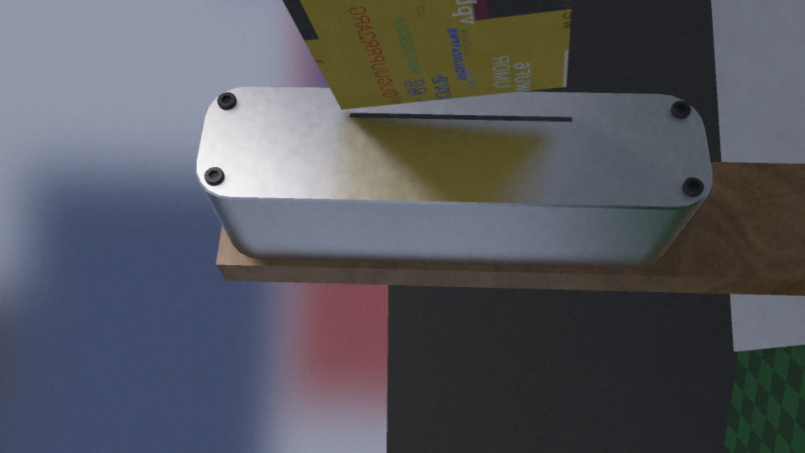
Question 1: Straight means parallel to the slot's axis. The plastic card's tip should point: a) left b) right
a
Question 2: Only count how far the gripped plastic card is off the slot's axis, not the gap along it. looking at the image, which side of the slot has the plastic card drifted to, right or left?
left
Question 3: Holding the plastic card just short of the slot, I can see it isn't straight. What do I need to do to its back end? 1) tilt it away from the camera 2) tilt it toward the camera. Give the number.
1
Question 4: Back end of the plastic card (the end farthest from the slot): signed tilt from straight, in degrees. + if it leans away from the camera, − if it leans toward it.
-8°
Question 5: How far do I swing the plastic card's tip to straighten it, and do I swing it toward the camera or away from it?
8°, toward the camera
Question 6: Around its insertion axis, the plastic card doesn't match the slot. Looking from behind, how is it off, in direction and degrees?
Counter-clockwise by 2°
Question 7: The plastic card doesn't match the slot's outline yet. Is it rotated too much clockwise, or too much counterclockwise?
It's rotated too much counterclockwise.
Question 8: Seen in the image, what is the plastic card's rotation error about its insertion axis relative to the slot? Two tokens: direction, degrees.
anticlockwise 2
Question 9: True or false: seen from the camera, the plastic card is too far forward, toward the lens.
False
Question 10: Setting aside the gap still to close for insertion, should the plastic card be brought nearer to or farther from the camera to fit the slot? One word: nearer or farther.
nearer
